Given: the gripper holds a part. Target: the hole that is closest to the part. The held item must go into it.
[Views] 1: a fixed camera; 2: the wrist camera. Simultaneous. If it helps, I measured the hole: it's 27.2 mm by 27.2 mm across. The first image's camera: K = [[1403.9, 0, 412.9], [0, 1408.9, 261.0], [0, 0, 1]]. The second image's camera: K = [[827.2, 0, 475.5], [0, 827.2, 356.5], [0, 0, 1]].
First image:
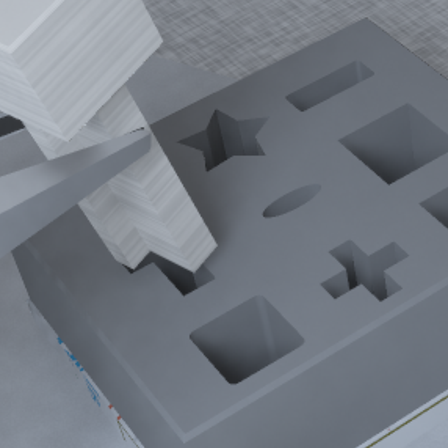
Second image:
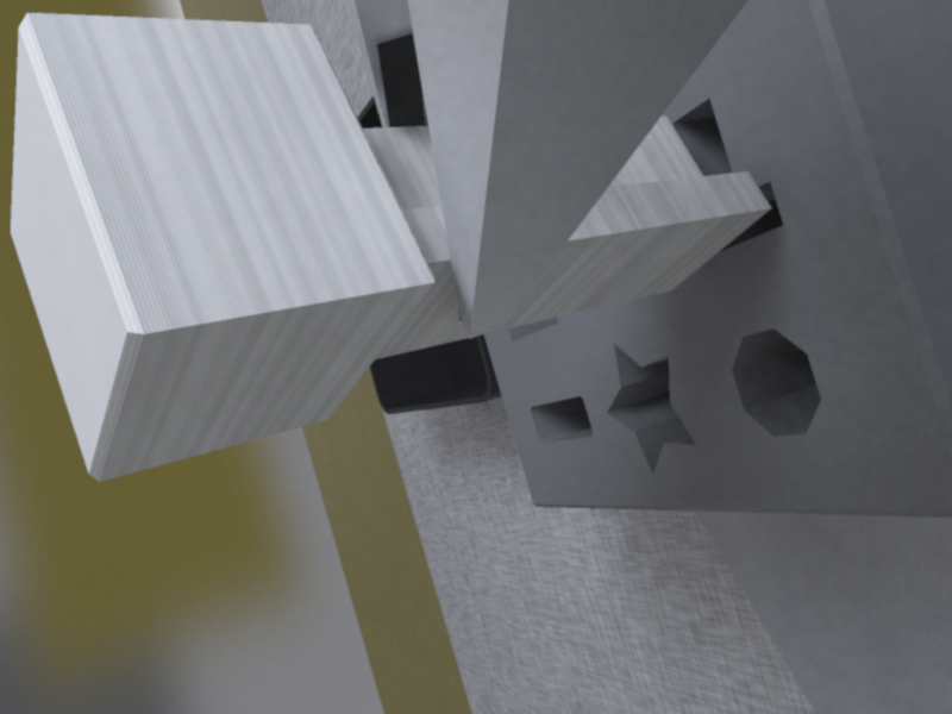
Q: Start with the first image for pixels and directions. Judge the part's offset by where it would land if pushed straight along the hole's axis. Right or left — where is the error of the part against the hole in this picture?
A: Right

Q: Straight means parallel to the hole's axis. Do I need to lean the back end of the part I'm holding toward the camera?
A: No.

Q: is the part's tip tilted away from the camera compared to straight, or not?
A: yes

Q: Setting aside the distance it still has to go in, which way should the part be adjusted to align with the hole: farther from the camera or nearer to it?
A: Nearer

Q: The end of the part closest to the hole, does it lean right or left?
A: It leans right.

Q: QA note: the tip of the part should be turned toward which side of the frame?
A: Left

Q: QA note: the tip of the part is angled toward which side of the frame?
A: Right

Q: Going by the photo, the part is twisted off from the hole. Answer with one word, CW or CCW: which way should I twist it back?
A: CW

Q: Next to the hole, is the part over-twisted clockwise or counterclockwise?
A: counterclockwise
